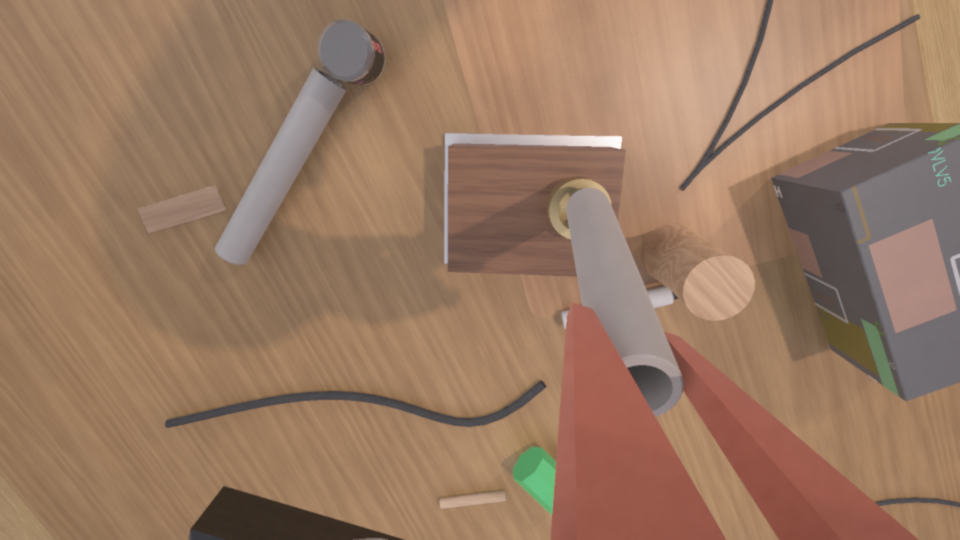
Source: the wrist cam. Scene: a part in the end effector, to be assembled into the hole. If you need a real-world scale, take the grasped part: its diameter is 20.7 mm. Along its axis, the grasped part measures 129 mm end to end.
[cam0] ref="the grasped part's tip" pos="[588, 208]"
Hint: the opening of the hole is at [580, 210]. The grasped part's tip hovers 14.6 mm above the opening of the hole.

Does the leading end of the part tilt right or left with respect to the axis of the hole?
Right

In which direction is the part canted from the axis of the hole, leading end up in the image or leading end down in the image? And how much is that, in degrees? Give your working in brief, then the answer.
Leading end at [588, 208]
50 mm back along its center line: [600, 252]
If it were straight, that would be at [610, 230]
The difference has a component of 22.5 px down in the image
At about 2.53 px/mm, that's 22.5 / 2.53 = 8.9 mm
Its back end leans asin(8.9 / 50) = 10° that way, so its leading end points up in the image
So: 10° up

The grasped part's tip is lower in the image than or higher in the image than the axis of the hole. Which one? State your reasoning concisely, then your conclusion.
Leading end at [588, 208], hole at [580, 210]
Gap along the axis ≈ 14.6 mm
Pushed straight in, it lands at [583, 203]
Its miss has a component of 6.6 px up in the image
Scale that way ≈ 1.95 px/mm
Offset = 6.6 / 1.95 = 3.4 mm
So: Higher
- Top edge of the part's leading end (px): [590, 187]
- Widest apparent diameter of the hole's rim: 45 px
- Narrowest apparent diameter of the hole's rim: 42 px
